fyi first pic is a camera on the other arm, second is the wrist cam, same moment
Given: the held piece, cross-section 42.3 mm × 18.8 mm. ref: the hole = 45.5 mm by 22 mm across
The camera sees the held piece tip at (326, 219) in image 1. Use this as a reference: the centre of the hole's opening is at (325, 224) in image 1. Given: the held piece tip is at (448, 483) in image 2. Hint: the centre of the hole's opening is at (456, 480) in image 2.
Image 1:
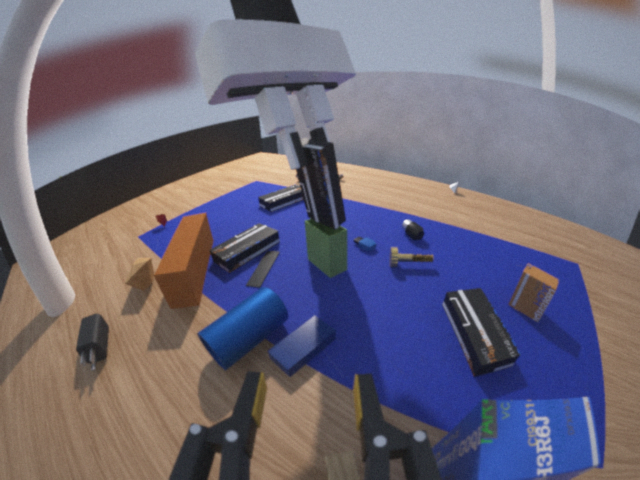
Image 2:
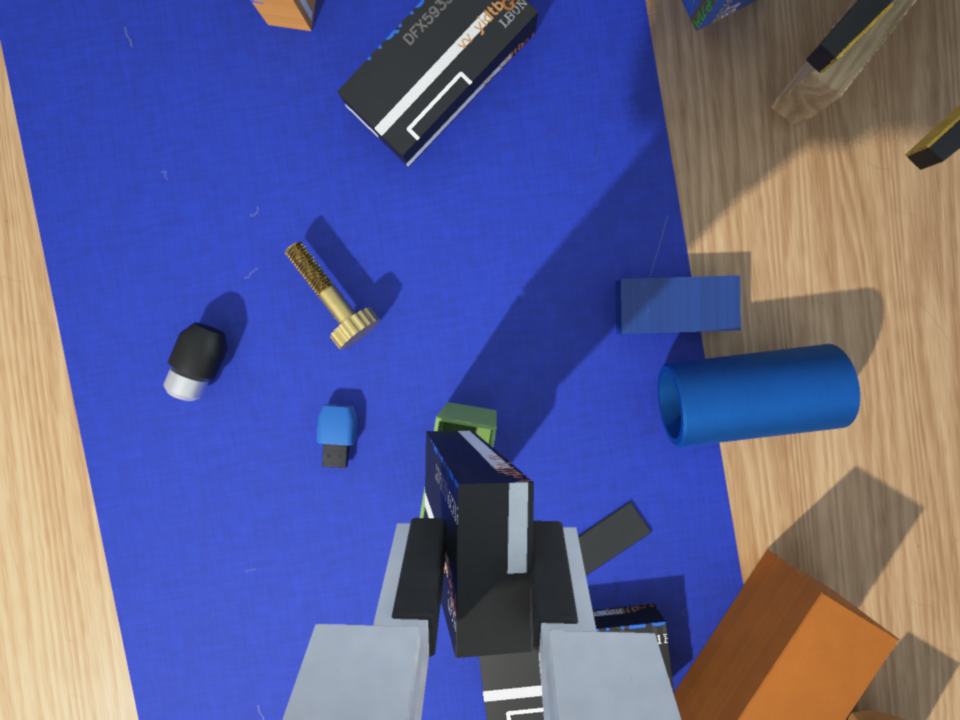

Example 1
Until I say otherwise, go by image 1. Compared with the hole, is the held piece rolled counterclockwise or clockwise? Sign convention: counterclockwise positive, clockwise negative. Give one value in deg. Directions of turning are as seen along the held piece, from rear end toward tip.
+8

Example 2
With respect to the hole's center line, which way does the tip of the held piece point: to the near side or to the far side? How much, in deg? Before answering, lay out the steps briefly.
If it were straight, the held piece would be seen about 63° from end-on
It's seen about 55° from end-on
Its rear end leans 63 - 55 = 8° to the near side, so its tip points to the far side
So: 8 deg to the far side

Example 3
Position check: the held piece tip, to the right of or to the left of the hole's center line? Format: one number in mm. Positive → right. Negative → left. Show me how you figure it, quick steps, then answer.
Tip at (326, 219), hole at (325, 224)
Gap along the axis ≈ 6.1 mm
Pushed straight in, it lands at (326, 223)
Its miss has a component of 1.7 px right
Scale that way ≈ 0.89 px/mm
Offset = 1.7 / 0.89 = 1.9 mm
So: +1.9

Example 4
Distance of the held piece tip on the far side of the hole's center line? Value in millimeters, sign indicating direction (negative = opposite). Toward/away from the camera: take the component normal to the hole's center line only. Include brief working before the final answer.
Image 1: tip at (326, 219), hole at (325, 224)
Image 2: tip at (448, 483), hole at (456, 480)
Let g be the gap along the axis, d the offset away from image 1's camera, and s the offset to the right in image 1
s ≈ 1.9 mm
In image 1 it looks 6.3 mm out along the axis: 0.88 g + 0.47 d = 6.3
In image 2 it looks 2.2 mm out along the axis: 0.25 g + 0.85 d - 0.47 s = 2.2
Solving: g = 6.2 mm, d = 1.8 mm
So: +1.8
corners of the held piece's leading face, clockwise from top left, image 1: (308, 217), (319, 209), (346, 220), (334, 230)
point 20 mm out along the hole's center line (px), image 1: (324, 208)
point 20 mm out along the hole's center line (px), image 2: (453, 493)
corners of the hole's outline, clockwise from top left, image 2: (439, 420), (492, 429), (474, 538), (421, 529)
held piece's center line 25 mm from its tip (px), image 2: (457, 500)
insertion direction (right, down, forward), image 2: [0.02, -0.04, 1.00]
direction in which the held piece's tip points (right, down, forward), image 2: [-0.18, -0.02, 0.98]
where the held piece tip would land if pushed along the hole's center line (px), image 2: (449, 480)

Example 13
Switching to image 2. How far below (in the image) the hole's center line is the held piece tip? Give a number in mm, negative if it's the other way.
0.0
